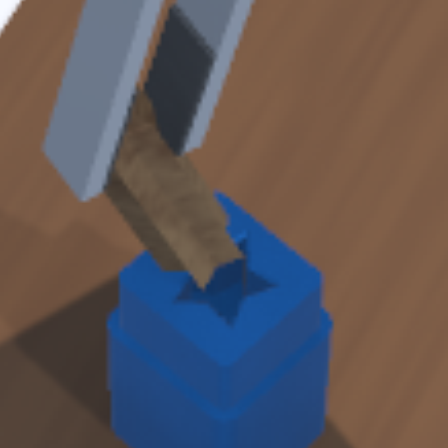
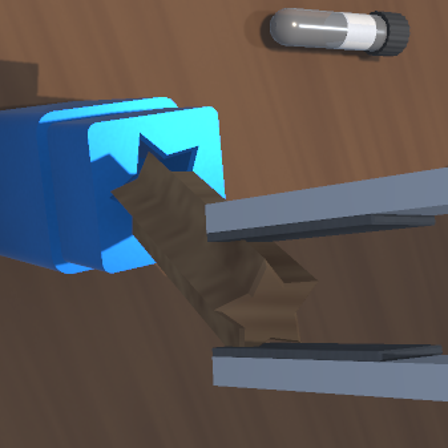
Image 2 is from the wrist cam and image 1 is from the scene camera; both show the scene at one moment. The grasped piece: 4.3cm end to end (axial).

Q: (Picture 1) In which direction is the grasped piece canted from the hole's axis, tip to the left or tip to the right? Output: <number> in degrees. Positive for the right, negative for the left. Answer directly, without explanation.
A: 20.1
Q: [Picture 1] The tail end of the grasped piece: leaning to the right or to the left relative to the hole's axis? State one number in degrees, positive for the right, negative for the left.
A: -20.1
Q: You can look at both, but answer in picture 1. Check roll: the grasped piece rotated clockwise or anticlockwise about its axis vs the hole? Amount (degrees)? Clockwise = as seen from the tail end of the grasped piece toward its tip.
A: Clockwise, 10.8°
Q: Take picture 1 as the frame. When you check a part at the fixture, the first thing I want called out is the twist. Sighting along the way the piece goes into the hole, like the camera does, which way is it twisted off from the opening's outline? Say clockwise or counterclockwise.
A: clockwise
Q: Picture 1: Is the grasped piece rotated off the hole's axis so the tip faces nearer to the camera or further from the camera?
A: Further
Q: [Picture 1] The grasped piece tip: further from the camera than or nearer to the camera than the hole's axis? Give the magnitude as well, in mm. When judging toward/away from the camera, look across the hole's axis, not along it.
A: Further, 3 mm
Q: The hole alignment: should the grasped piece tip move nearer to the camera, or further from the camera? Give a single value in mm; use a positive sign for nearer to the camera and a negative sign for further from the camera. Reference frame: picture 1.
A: 3
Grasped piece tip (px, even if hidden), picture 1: (203, 252)
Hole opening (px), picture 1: (221, 277)
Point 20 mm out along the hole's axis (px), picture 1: (222, 211)
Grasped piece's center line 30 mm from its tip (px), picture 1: (139, 162)
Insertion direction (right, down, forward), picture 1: [-0.05, 0.53, 0.85]
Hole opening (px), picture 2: (161, 188)
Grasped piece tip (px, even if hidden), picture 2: (152, 193)
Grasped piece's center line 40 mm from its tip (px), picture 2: (258, 302)
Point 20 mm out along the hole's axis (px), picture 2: (234, 195)
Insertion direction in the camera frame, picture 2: [-0.52, -0.11, 0.85]
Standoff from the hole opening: 3 mm
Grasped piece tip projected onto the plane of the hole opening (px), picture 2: (142, 192)
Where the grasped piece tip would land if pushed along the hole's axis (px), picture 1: (203, 263)
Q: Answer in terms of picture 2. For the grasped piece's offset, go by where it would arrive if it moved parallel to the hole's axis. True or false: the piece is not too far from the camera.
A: True
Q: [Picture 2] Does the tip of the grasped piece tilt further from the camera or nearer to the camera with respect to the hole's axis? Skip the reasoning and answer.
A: Further
